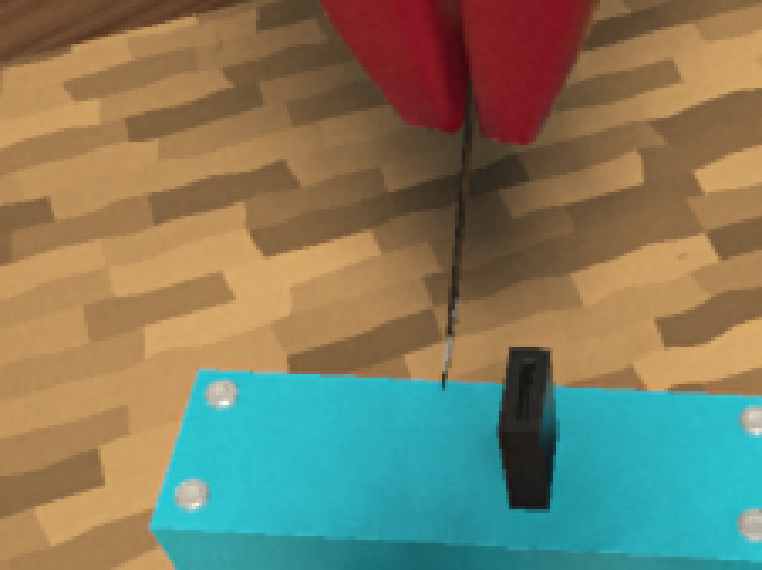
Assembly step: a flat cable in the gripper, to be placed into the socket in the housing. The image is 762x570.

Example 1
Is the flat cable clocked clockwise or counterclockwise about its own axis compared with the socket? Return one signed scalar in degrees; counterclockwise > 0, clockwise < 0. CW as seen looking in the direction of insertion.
0
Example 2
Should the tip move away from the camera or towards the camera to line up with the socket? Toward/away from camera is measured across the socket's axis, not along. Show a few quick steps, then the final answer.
Tip at (448, 363), socket at (524, 388)
Gap along the axis ≈ 4.1 mm
Pushed straight in, it lands at (451, 381)
Its miss has a component of 17.9 px away from the camera
Scale that way ≈ 5.71 px/mm
Offset = 17.9 / 5.71 = 3.1 mm
So: towards
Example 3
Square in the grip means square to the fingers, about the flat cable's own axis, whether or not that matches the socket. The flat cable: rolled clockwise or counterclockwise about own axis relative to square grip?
counterclockwise
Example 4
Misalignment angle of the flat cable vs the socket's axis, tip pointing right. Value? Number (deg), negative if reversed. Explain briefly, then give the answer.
Tip at (448, 363)
30 mm back along its center line: (462, 203)
If it were straight, that would be at (415, 199)
The difference has a component of 45.9 px right
At about 8.67 px/mm, that's 45.9 / 8.67 = 5.3 mm
Its tail end leans asin(5.3 / 30) = 10° that way, so its tip points left
So: -10
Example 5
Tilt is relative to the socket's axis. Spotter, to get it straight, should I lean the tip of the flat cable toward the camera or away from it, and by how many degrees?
Toward the camera, 2°
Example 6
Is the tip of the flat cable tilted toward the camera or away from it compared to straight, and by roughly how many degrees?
Away from the camera, 2°
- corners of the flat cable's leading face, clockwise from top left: (451, 336), (454, 337), (444, 390), (441, 389)
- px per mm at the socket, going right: 7.2
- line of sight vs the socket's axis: 38°
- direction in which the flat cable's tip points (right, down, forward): [-0.16, 0.51, 0.84]
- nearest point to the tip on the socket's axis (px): (522, 370)
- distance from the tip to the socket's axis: 10.3 mm
